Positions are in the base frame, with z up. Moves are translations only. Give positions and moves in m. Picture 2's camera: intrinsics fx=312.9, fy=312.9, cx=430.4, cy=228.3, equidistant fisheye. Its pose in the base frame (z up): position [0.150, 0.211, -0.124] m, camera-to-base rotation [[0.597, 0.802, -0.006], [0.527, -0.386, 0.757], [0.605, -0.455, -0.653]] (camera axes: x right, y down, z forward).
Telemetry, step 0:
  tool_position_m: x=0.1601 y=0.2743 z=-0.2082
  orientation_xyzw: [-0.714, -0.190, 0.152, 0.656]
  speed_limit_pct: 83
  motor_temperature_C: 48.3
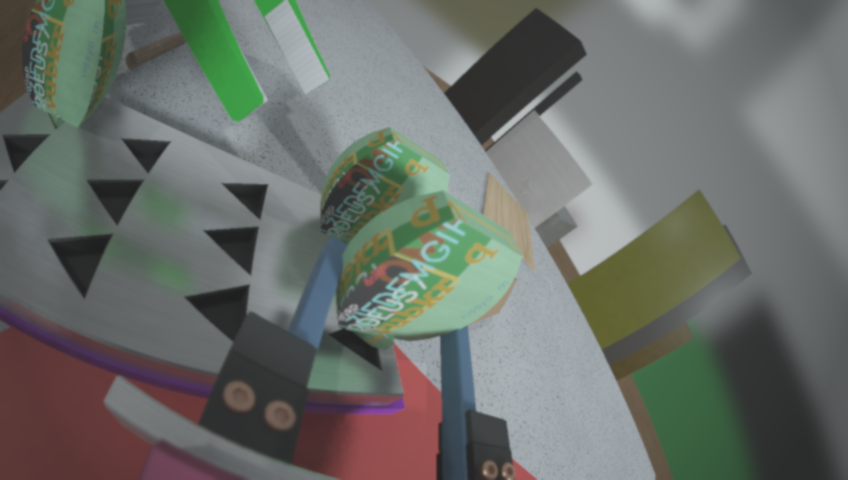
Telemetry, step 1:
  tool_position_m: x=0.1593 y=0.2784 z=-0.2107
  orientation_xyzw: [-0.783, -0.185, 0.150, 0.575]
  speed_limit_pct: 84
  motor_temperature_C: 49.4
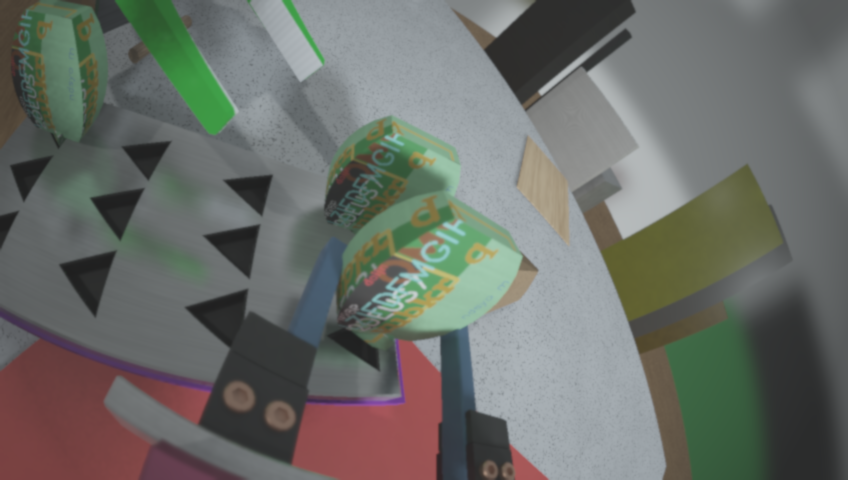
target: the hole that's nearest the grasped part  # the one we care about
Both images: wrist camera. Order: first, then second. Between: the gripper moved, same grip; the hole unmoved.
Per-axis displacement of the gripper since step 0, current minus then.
x=-0.0008 y=0.0041 z=-0.0025
